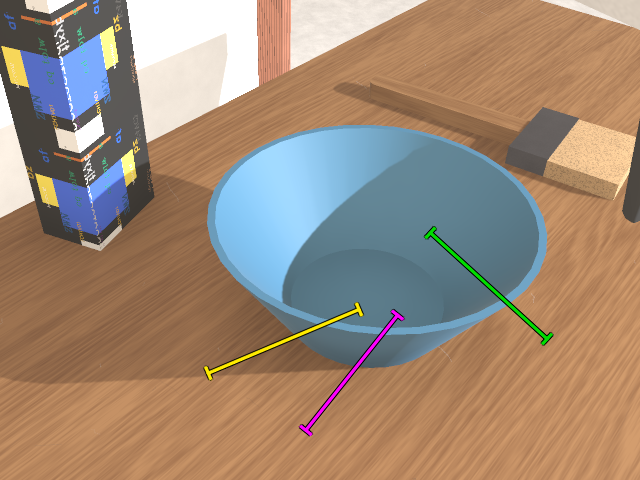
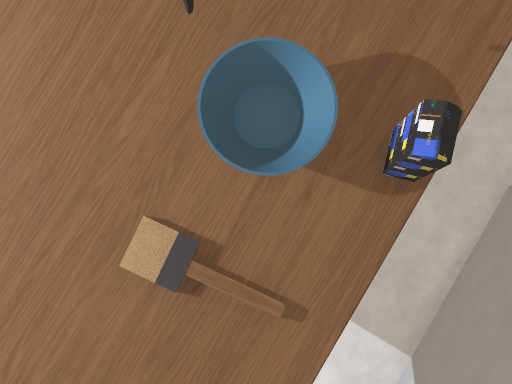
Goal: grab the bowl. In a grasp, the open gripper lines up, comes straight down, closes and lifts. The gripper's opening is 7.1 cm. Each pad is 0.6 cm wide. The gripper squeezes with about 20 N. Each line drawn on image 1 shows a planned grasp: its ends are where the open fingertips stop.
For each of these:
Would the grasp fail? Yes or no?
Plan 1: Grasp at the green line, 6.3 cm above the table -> Yes
